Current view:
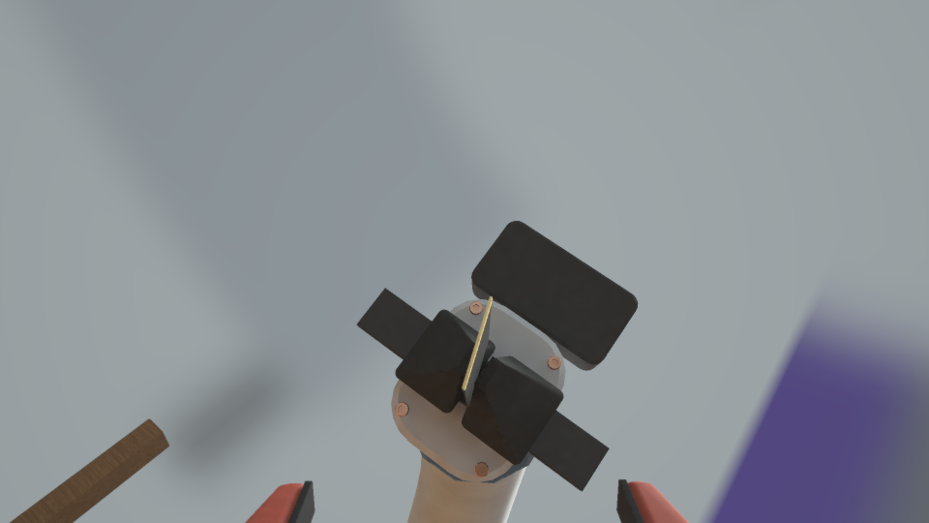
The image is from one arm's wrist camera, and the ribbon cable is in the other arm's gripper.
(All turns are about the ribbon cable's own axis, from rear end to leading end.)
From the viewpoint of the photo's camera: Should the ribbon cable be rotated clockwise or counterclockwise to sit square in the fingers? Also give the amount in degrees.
Clockwise, 19 degrees
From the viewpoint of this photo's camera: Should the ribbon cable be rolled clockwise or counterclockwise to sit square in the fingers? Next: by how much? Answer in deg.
Clockwise, 19 degrees
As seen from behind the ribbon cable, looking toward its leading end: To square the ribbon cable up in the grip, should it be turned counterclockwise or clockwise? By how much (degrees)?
Counterclockwise, 19 degrees
